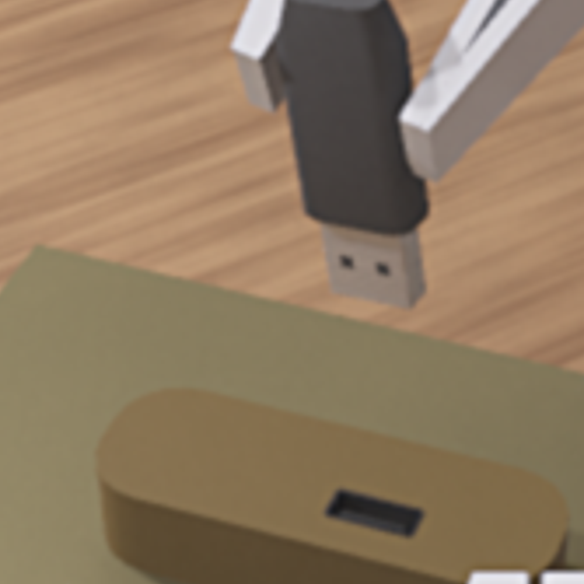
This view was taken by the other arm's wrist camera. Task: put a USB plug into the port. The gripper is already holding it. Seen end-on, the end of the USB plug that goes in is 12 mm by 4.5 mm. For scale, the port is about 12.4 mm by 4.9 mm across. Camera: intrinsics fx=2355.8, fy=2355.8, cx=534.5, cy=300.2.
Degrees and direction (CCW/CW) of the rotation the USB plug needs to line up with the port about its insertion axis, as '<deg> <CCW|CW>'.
8 CCW
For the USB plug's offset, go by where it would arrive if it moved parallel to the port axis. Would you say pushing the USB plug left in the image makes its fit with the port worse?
No
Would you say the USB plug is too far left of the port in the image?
No
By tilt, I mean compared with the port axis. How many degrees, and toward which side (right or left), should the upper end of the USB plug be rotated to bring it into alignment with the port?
6° to the right
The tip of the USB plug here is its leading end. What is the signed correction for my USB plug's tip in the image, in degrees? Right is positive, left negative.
-6°
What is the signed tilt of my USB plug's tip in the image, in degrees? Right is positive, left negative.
6°
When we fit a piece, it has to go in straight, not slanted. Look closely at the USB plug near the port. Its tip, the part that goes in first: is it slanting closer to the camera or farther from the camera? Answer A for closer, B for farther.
A
